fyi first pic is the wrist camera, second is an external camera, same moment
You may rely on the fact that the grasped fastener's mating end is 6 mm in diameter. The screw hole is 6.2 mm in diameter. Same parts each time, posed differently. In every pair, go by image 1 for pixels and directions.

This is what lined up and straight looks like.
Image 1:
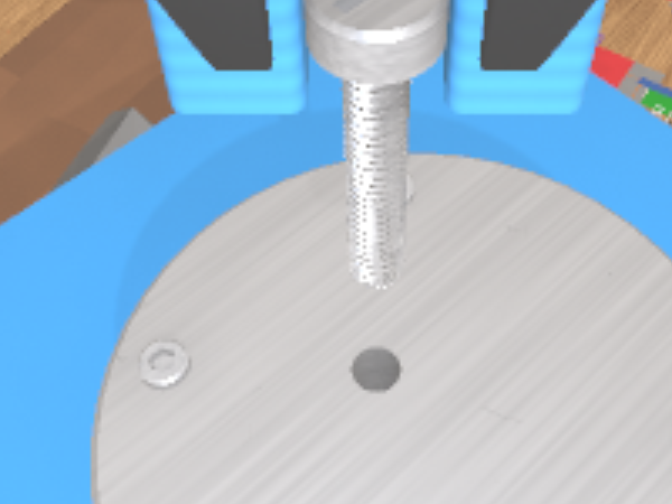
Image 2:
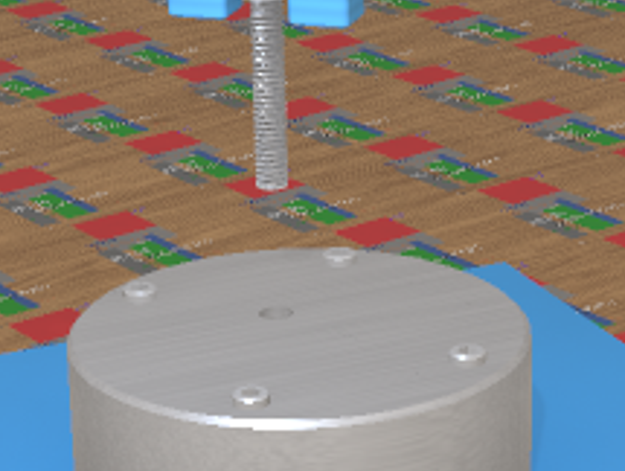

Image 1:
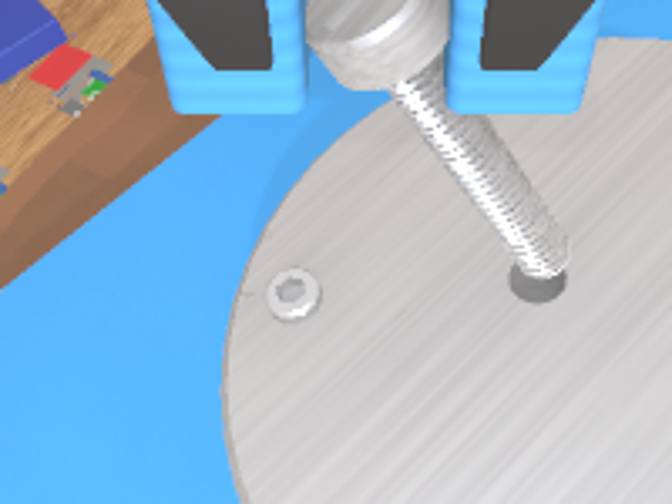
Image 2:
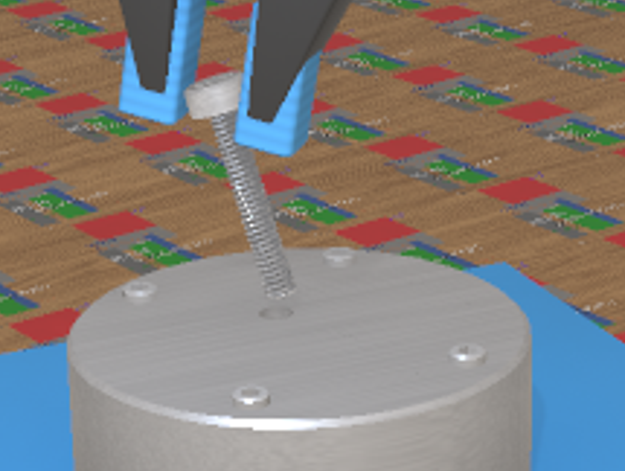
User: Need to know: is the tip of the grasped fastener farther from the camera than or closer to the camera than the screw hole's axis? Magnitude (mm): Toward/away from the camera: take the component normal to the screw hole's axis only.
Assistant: farther, 0.3 mm

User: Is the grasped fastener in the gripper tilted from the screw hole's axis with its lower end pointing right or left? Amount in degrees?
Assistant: right, 17°

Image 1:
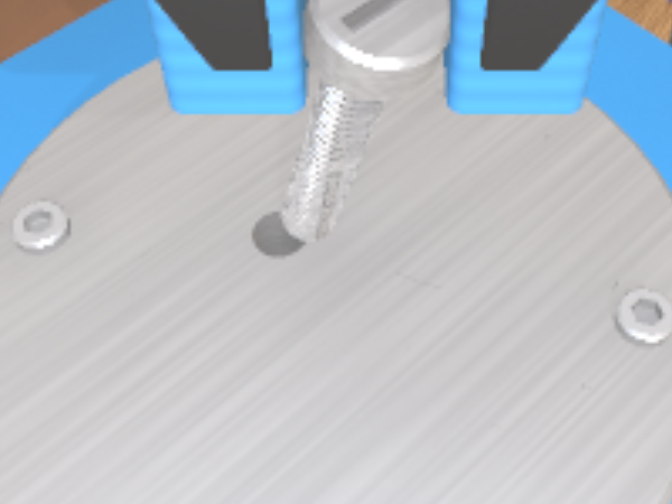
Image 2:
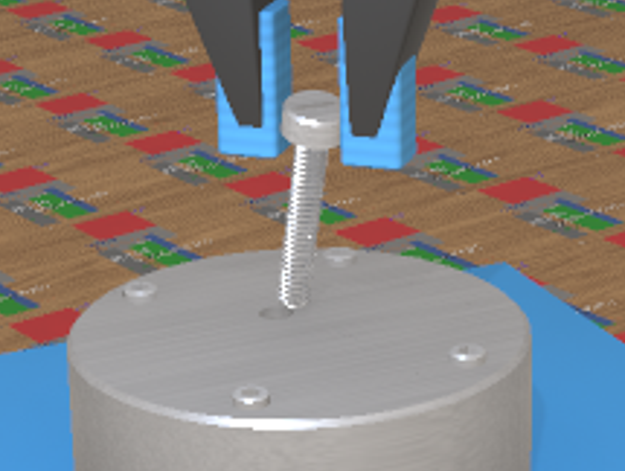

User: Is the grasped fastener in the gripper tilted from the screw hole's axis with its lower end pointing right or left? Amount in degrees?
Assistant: left, 10°

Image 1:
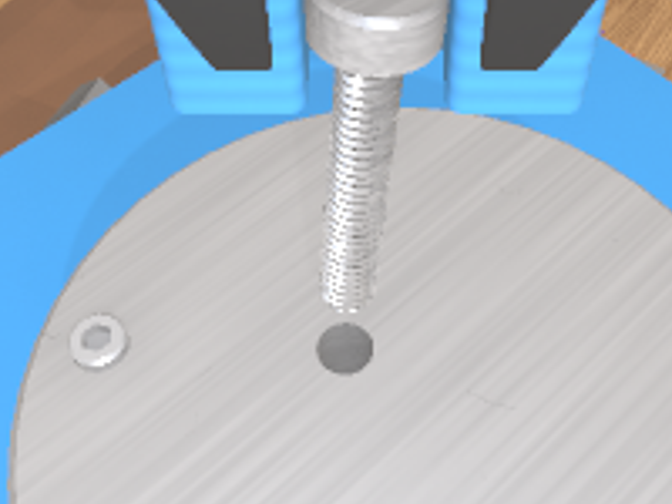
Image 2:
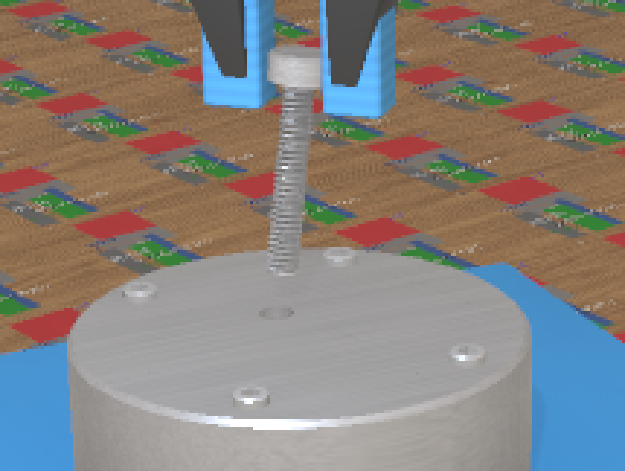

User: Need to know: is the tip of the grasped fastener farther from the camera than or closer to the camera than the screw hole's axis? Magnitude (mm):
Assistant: farther, 3.2 mm

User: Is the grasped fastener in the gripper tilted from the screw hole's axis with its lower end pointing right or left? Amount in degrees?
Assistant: left, 5°

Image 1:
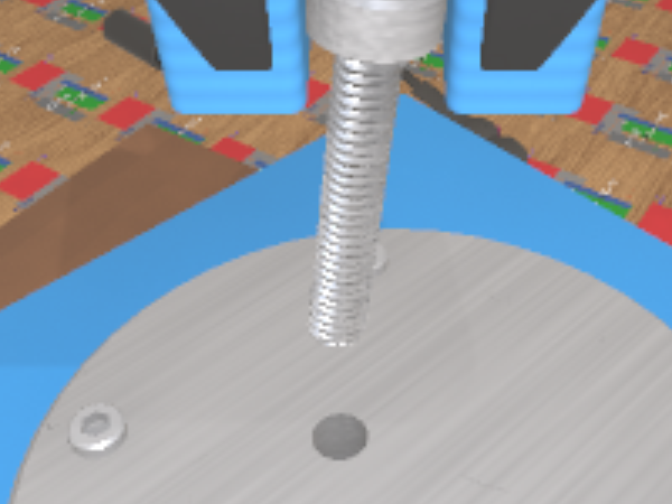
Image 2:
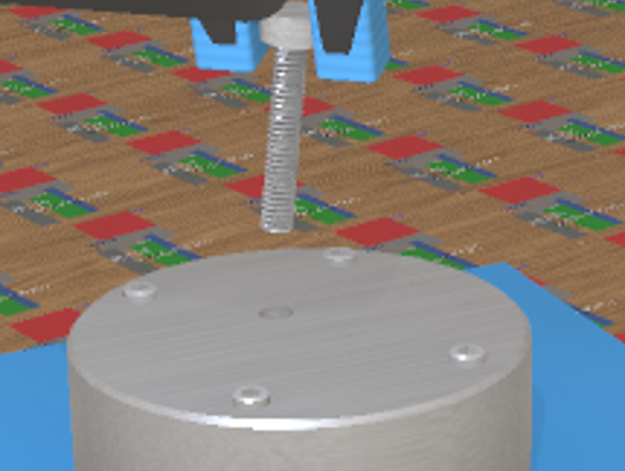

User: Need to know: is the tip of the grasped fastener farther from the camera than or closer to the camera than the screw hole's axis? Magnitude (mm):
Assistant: farther, 1.2 mm

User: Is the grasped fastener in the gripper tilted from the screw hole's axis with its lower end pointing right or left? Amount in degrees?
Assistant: left, 6°

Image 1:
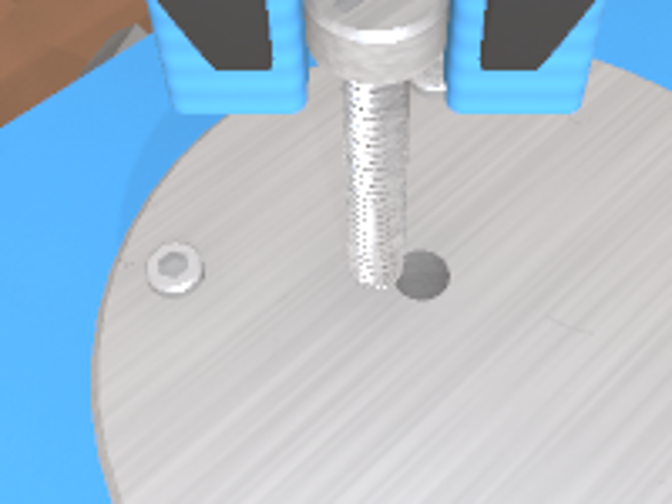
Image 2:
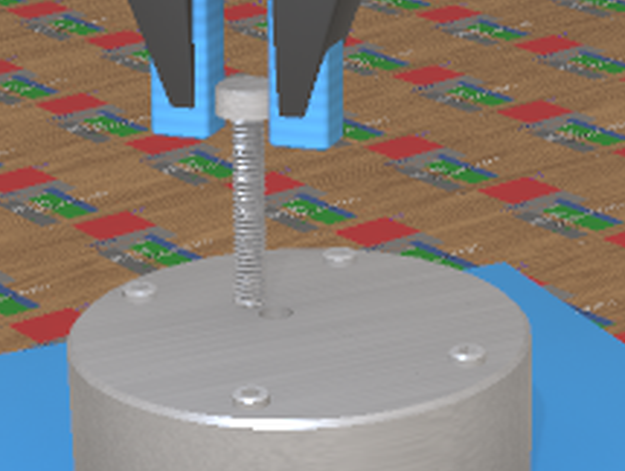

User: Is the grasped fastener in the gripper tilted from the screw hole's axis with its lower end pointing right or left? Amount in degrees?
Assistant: 0°
